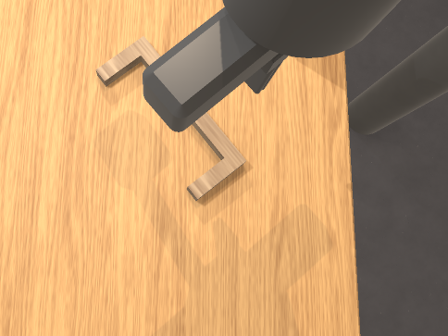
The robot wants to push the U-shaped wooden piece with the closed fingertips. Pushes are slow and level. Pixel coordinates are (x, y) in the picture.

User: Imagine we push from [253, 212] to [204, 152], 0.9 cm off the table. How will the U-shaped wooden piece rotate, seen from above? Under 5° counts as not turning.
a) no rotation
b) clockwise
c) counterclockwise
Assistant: a
